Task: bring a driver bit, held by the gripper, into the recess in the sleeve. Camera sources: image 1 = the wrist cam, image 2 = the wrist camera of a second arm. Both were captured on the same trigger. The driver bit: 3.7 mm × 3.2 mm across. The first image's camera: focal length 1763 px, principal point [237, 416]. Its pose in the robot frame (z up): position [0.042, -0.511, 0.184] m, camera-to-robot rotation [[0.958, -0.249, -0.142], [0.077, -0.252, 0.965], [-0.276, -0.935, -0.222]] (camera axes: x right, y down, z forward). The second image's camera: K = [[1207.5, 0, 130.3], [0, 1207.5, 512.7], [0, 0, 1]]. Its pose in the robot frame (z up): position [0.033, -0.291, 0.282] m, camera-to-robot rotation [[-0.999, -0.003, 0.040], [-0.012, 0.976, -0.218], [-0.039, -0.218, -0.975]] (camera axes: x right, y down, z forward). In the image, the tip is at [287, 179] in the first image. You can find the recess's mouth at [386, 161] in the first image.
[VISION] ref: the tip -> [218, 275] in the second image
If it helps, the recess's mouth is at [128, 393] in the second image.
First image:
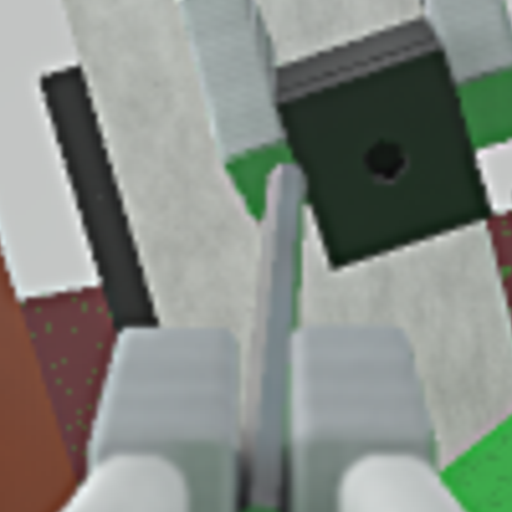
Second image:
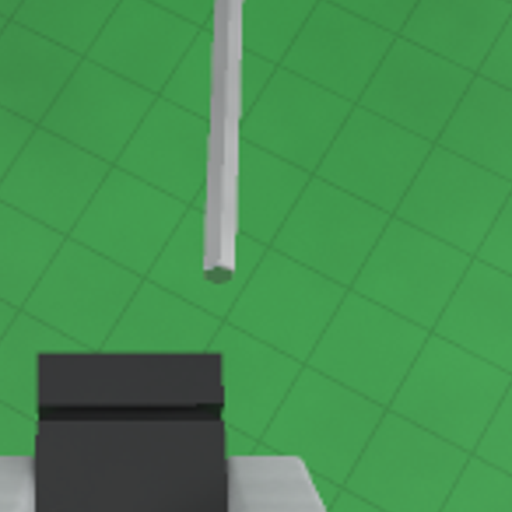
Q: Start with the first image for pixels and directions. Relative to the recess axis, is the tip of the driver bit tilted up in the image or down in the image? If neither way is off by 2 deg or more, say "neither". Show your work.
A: Tip at [287, 179]
50 mm back along its center line: [267, 425]
If it were straight, that would be at [293, 344]
The difference has a component of 84.0 px down in the image
At about 13.49 px/mm, that's 84.0 / 13.49 = 6.2 mm
Its back end leans asin(6.2 / 50) = 7° that way, so its tip points up in the image
Answer: Up
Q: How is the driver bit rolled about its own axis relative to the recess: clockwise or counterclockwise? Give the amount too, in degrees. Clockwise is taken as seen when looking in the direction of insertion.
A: Can't tell exactly from this view: somewhere between 9 deg clockwise and 25 deg counterclockwise. A closer look or another angle would help.
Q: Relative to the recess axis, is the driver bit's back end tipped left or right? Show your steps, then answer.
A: Tip at [287, 179]
50 mm back along its center line: [267, 425]
If it were straight, that would be at [293, 344]
The difference has a component of 24.4 px left
At about 14.33 px/mm, that's 24.4 / 14.33 = 1.7 mm
Its back end leans asin(1.7 / 50) = 2° that way, so its tip points right
Answer: Left
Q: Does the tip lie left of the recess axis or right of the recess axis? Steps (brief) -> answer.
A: Tip at [287, 179], recess at [386, 161]
Gap along the axis ≈ 11.4 mm
Pushed straight in, it lands at [286, 153]
Its miss has a component of 99.4 px left
Scale that way ≈ 9.84 px/mm
Offset = 99.4 / 9.84 = 10.1 mm
Answer: Left
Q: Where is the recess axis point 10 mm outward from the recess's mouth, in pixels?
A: [392, 184]
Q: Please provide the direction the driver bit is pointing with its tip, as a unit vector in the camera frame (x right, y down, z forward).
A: [0.05, -0.47, 0.88]
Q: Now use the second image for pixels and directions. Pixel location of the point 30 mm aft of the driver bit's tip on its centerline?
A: [226, 59]
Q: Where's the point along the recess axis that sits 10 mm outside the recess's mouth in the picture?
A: [127, 307]
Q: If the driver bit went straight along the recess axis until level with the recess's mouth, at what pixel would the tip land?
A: [222, 375]
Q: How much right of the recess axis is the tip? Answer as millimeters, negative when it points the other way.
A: 9.5
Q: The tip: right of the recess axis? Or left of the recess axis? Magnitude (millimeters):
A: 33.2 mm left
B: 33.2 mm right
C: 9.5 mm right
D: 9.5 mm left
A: C
